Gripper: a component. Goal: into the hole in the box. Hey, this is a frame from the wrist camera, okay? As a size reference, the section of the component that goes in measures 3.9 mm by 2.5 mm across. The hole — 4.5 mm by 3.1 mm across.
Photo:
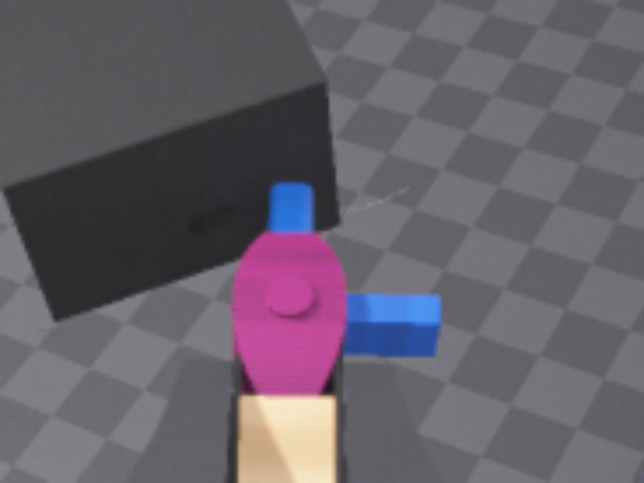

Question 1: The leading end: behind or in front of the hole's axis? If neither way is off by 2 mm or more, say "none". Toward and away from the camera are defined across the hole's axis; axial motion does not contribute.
none
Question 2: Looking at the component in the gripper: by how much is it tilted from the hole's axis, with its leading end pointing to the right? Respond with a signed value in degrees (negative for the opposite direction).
20.1
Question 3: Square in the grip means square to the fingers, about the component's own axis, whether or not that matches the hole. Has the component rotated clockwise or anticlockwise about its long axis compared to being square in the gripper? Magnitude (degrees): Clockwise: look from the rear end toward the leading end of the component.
Unclear from this view: probably between 15.0° clockwise and 16.0° anticlockwise. I'd look again from closer, or from another side.
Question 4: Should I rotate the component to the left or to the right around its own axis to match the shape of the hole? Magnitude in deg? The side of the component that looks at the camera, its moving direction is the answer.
Can't tell exactly from this view: probably between 12.0° left and 19.0° right. I'd look again from closer, or from another side.
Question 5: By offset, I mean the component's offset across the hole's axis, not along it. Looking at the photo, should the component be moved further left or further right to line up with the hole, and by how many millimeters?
Further left, 7.4 mm
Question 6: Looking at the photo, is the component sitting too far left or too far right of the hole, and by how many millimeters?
Too far right, 7.4 mm
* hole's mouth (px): (214, 220)
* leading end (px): (291, 191)
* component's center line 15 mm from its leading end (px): (288, 329)
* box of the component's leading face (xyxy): [269, 182, 312, 200]
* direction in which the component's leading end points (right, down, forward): [0.02, -0.84, 0.55]
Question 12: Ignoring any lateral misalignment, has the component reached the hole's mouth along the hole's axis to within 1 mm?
yes
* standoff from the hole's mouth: 0.8 mm
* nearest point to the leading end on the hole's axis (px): (216, 226)
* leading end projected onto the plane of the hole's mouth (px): (288, 185)
